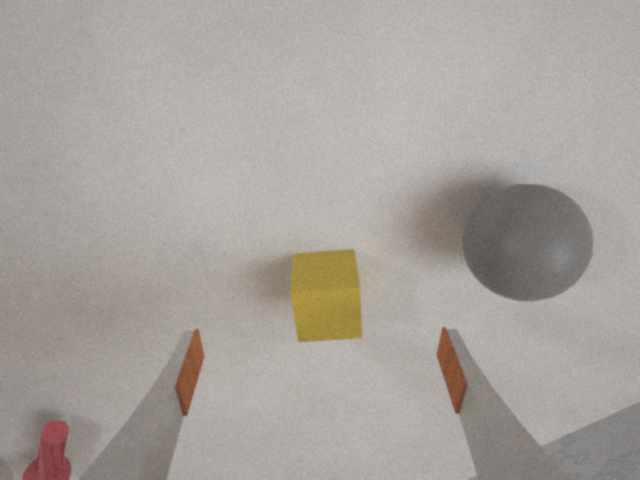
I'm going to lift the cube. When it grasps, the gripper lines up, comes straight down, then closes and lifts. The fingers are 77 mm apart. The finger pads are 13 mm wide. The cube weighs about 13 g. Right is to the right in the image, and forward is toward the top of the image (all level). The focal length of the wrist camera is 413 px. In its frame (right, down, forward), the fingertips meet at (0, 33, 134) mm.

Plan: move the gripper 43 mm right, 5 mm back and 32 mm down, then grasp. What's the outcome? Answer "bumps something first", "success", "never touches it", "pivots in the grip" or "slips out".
bumps something first

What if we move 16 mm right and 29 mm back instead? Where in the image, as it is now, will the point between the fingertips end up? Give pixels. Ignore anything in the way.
(365, 398)

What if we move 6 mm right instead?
(339, 341)

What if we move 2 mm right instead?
(326, 341)
